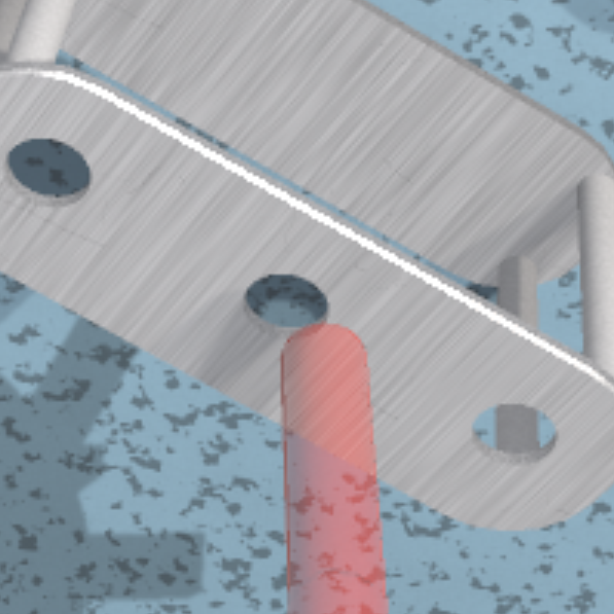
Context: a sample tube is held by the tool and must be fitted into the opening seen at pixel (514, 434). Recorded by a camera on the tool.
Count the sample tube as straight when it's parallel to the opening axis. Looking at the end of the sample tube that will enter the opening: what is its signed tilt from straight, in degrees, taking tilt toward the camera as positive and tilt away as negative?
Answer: 4°
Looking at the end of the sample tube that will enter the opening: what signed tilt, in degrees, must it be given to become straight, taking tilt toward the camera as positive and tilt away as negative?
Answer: -4°
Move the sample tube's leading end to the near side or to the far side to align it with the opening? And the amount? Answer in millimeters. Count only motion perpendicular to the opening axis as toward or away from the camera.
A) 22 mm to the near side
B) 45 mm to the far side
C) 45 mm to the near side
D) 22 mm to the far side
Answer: D
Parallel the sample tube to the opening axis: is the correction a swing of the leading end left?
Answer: No
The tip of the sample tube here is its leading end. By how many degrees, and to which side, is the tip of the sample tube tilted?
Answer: 8° to the left
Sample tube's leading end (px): (323, 350)
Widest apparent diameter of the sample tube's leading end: 78 px
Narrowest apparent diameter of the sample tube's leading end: 53 px
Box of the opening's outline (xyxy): [471, 403, 556, 465]
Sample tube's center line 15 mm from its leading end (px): (330, 483)
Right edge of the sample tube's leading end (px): (362, 349)
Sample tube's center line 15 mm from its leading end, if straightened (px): (308, 475)
